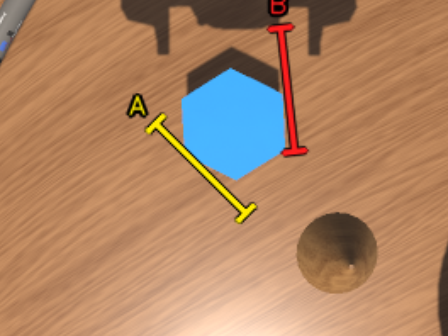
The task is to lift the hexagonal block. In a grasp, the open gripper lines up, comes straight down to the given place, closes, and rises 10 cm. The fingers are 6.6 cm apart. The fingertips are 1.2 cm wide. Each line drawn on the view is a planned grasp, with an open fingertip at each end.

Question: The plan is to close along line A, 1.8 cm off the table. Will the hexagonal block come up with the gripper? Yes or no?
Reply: No
